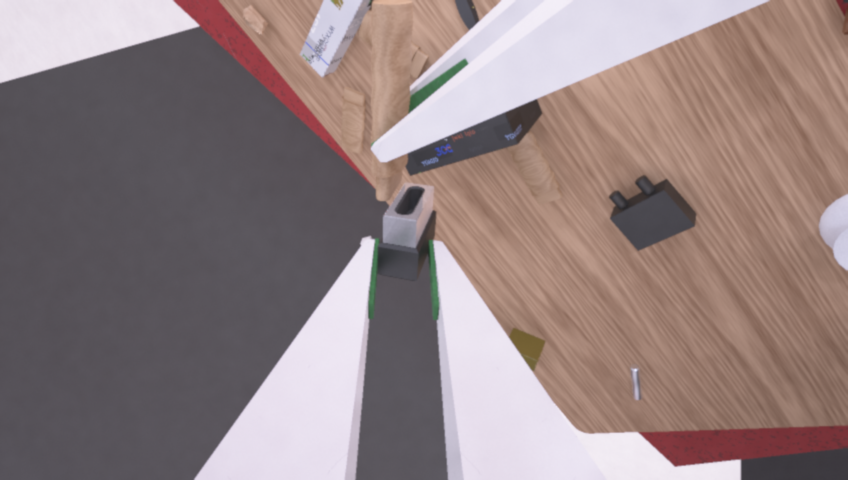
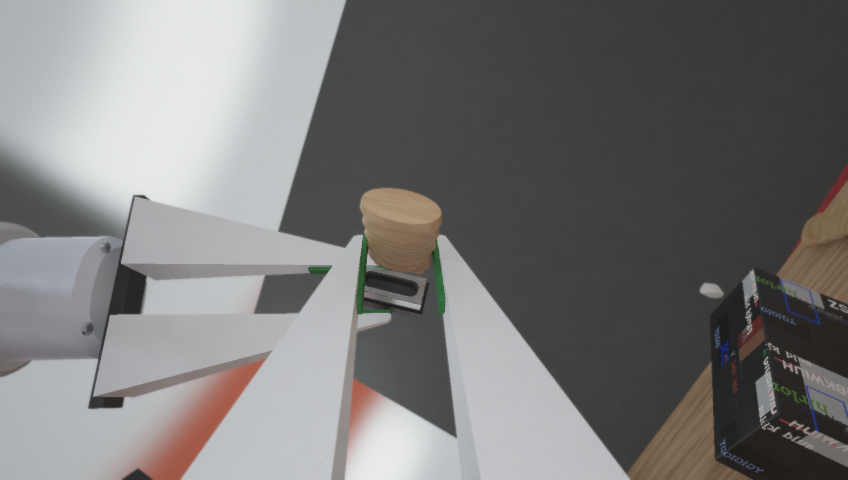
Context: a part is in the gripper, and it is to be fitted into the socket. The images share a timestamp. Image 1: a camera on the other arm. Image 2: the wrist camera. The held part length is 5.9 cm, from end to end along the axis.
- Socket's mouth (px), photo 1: (410, 199)
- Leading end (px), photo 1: (389, 188)
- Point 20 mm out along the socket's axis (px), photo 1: (412, 145)
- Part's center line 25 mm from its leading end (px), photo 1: (390, 119)
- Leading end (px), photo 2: (399, 264)
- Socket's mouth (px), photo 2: (390, 283)
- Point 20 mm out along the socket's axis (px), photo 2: (389, 270)
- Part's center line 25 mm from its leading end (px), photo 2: (400, 244)
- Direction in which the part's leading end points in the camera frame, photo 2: [-0.05, 0.34, 0.94]
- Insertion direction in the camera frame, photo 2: [-0.05, 0.34, 0.94]
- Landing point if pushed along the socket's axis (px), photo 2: (399, 265)
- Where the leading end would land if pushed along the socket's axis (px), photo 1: (389, 194)
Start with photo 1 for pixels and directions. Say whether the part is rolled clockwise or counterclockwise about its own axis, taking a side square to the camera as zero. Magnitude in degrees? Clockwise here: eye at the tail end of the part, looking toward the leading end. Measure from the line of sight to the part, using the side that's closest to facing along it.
15° clockwise
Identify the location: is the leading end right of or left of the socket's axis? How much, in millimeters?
7.5 mm left
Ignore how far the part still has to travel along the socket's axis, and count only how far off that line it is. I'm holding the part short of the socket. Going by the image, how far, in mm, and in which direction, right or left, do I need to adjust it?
7.5 mm, right
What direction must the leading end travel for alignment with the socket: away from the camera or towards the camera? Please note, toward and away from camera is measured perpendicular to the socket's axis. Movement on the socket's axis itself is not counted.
Towards
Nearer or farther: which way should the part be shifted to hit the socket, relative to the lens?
Nearer
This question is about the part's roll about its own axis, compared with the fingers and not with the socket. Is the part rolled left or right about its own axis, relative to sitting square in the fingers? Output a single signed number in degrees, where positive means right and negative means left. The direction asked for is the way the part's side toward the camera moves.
-13
